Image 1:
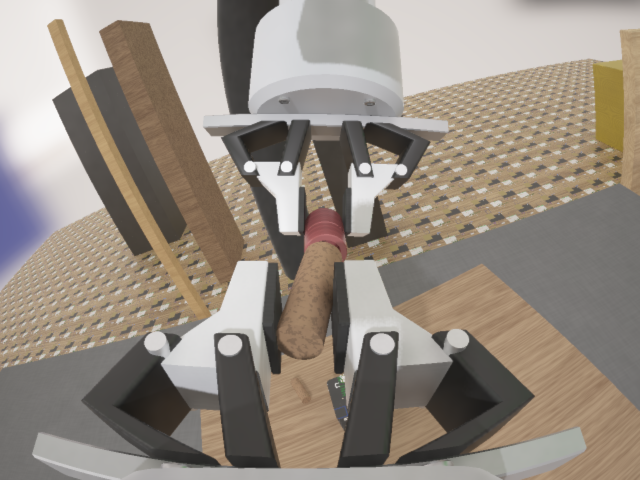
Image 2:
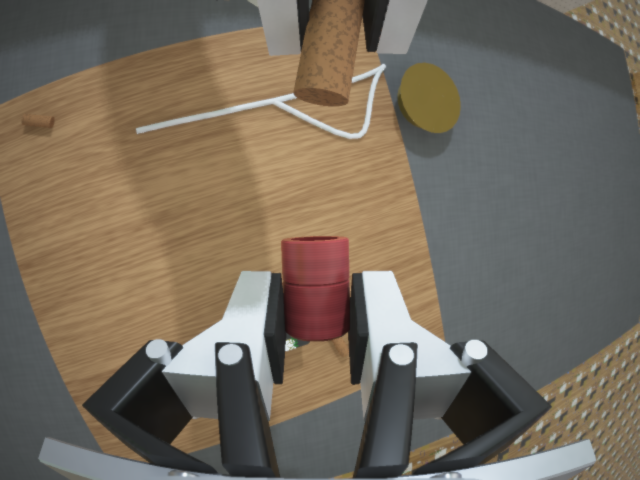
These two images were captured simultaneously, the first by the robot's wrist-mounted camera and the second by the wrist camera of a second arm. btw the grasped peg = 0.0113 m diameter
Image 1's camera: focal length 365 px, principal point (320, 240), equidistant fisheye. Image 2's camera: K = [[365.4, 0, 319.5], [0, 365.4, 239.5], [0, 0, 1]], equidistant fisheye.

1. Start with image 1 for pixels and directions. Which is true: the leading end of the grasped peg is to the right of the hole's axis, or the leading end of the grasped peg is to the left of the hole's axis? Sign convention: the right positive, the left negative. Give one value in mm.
-1.0
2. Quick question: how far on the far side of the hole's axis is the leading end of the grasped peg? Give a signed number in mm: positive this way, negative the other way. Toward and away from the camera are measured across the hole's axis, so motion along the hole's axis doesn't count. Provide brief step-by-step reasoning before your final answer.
Image 1: tip at (323, 258), hole at (325, 253)
Image 2: tip at (320, 97), hole at (314, 238)
Let g be the gap along the axis, d the offset away from image 1's camera, and s the offset to the right in image 1
s ≈ -1.0 mm
In image 1 it looks 1.4 mm out along the axis: 0.55 g + 0.84 d + 0.01 s = 1.4
In image 2 it looks 28.3 mm out along the axis: 1.0 g + 0.08 d = 28.3
Solving: g = 29.7 mm, d = -17.8 mm
Final answer: -17.8
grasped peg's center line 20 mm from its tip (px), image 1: (310, 302)
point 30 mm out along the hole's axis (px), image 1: (329, 304)
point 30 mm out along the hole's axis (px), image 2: (311, 118)
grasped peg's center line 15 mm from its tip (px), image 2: (332, 33)
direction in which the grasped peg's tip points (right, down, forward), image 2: [-0.16, 0.98, 0.08]
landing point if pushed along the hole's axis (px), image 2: (325, 245)
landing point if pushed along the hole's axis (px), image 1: (320, 212)
